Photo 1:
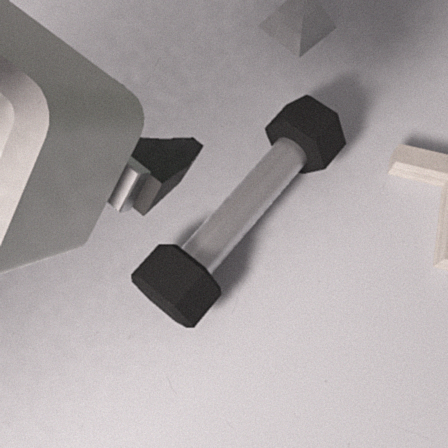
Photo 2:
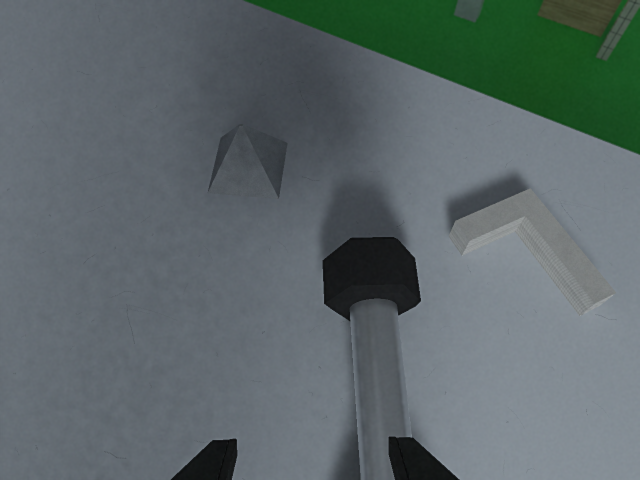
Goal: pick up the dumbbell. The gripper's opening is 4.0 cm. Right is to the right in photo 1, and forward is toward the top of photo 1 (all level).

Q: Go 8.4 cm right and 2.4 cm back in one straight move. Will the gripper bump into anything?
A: No
